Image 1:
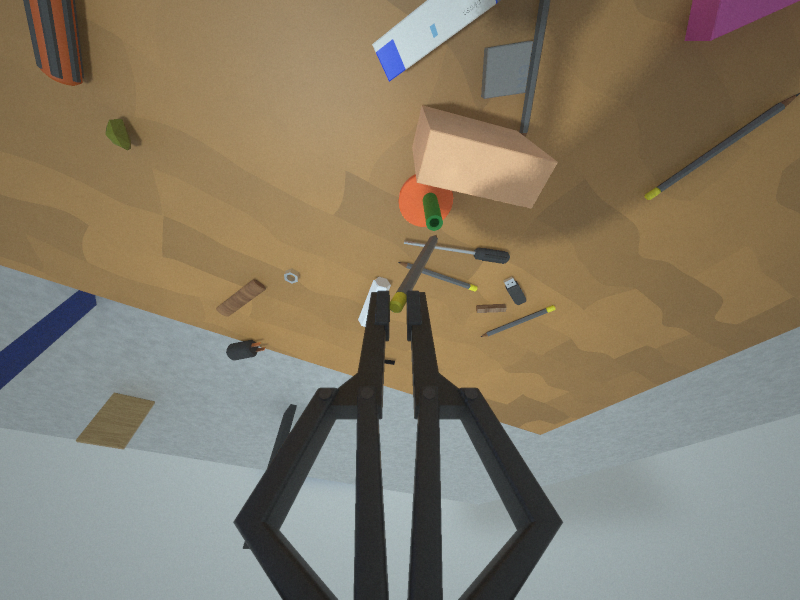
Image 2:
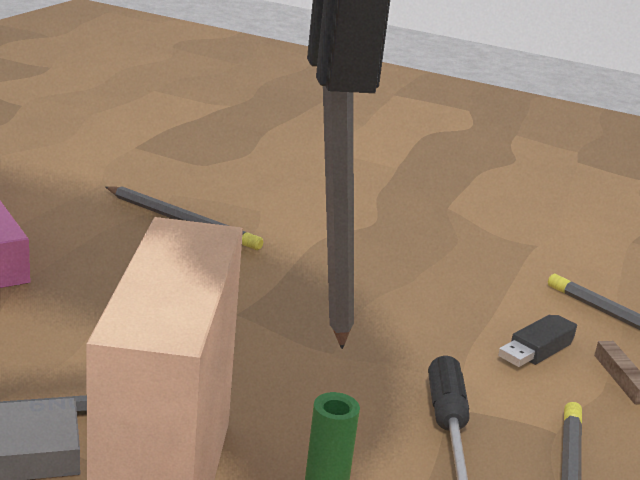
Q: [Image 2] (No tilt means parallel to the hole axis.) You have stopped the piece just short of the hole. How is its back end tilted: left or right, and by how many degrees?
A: Left, 5°
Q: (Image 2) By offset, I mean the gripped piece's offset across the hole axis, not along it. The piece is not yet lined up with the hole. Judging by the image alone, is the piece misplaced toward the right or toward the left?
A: Toward the left
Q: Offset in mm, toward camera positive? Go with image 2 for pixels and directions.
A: 1.0 mm
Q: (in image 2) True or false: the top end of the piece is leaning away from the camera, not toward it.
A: False
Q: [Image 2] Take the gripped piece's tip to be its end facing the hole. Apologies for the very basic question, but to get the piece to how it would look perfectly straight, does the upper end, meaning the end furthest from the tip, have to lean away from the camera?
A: Yes
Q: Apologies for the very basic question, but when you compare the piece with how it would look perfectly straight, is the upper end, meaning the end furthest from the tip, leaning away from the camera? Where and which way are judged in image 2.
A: No
